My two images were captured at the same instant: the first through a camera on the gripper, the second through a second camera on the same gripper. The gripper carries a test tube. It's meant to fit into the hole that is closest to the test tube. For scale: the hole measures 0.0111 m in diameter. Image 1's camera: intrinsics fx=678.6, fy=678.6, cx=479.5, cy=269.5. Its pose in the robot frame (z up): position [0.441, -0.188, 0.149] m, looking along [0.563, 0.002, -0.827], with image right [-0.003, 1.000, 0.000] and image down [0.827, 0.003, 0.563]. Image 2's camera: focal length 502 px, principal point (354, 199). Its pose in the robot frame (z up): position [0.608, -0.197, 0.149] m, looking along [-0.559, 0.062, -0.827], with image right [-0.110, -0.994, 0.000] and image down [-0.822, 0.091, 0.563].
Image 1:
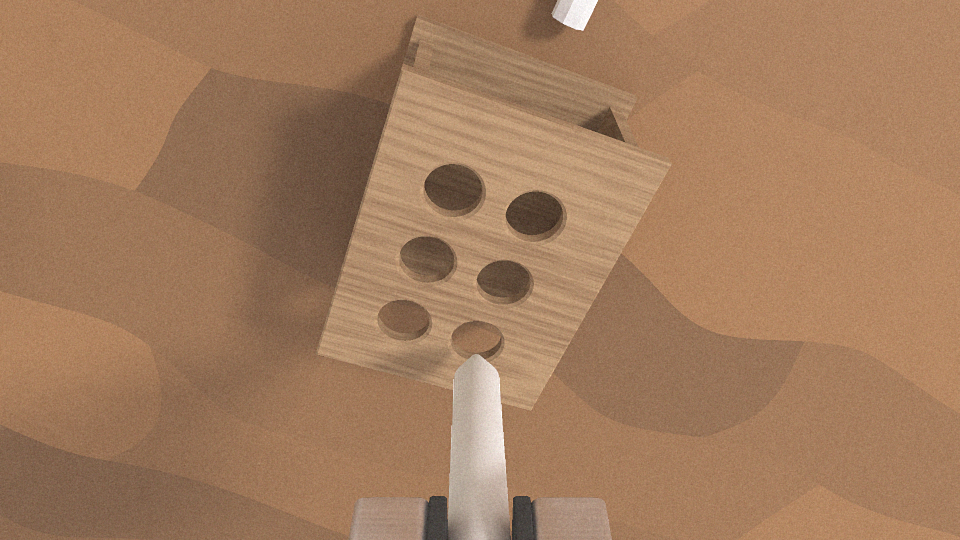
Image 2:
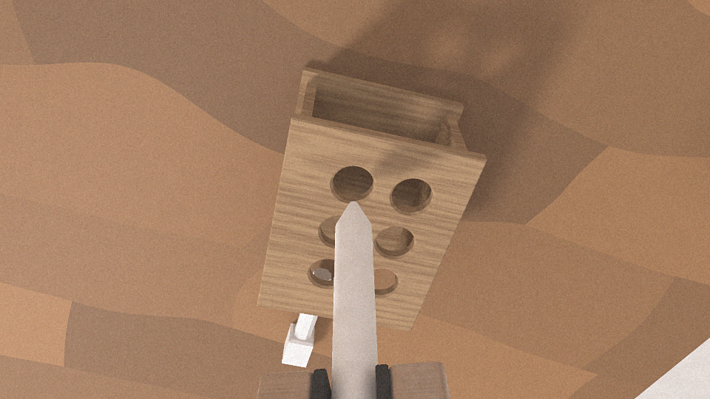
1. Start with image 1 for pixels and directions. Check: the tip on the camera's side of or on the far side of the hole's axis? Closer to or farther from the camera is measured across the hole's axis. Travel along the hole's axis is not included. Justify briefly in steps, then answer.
Image 1: tip at (476, 358), hole at (476, 343)
Image 2: tip at (353, 204), hole at (353, 185)
Let g be the gap along the axis, d the offset away from image 1's camera, and s the offset to the right in image 1
s ≈ 0.0 mm
In image 1 it looks 3.3 mm out along the axis: 0.65 g + 0.76 d = 3.3
In image 2 it looks 4.9 mm out along the axis: 0.54 g - 0.84 d + 0.09 s = 4.9
Solving: g = 6.8 mm, d = -1.5 mm
Answer: Camera's side
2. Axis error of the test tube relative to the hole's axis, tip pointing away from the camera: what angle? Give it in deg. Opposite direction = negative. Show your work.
Tip at (476, 358)
30 mm back along its center line: (477, 451)
If it were straight, that would be at (475, 476)
The difference has a component of 22.7 px towards the camera
At about 3.95 px/mm, that's 22.7 / 3.95 = 5.7 mm
Its back end leans asin(5.7 / 30) = 11° that way, so its tip points away from the camera
Answer: 11
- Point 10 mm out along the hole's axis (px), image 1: (475, 374)
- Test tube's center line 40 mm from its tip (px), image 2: (354, 347)
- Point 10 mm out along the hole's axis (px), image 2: (352, 206)
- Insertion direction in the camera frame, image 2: [0.00, -0.56, 0.83]
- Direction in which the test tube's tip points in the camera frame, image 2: [-0.01, -0.71, 0.70]
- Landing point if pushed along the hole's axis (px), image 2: (353, 189)
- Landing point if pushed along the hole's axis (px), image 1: (476, 337)
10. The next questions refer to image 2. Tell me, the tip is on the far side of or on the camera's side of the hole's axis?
Far side
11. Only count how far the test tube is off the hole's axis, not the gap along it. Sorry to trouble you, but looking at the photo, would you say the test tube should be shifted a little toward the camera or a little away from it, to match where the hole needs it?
toward
